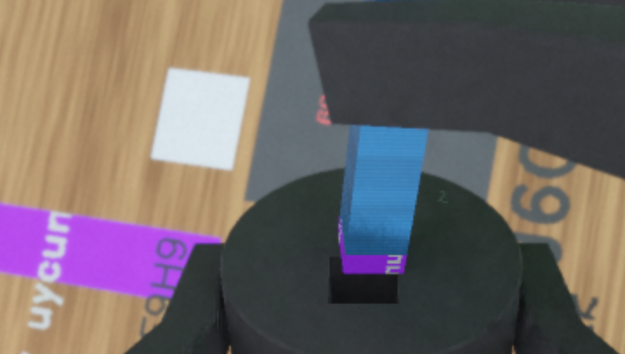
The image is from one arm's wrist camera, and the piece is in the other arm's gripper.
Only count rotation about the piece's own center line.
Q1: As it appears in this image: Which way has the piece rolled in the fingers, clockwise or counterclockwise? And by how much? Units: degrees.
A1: counterclockwise, 28 degrees
